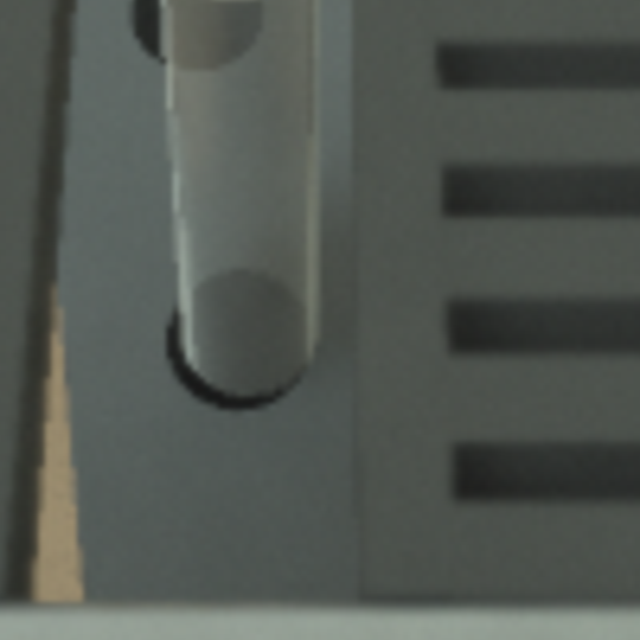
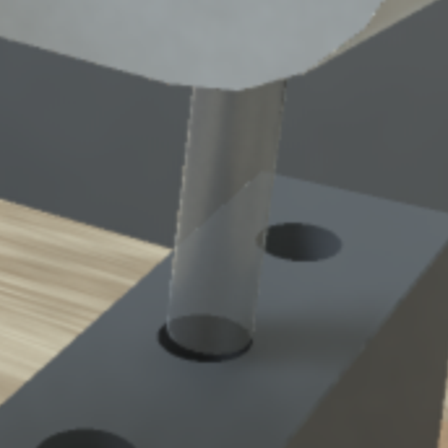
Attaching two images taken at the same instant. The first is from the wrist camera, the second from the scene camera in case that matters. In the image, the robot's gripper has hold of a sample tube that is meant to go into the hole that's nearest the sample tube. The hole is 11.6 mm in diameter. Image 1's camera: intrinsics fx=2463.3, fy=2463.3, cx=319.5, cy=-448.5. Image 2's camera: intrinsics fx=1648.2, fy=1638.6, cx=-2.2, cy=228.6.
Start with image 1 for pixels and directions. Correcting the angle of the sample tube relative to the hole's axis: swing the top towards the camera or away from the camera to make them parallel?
Towards

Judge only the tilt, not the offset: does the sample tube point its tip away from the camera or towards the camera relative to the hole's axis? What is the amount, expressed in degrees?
6 degrees towards

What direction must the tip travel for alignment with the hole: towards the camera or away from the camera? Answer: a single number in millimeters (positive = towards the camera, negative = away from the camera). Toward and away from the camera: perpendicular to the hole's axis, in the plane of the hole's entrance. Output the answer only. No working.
-0.4
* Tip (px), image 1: (249, 340)
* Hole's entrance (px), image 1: (239, 339)
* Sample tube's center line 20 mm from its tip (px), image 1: (245, 199)
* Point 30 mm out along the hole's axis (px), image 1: (229, 161)
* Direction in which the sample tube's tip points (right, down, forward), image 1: [-0.01, 0.73, 0.68]
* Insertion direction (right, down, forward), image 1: [0.00, 0.66, 0.75]
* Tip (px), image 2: (208, 336)
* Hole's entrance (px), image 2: (204, 338)
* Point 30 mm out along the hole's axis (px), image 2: (216, 113)
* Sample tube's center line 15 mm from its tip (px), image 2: (222, 223)
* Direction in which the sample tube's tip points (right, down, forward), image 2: [-0.06, 0.92, 0.38]
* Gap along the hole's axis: 0.7 mm
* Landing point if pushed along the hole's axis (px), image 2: (208, 341)
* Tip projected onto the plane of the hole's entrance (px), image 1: (249, 343)
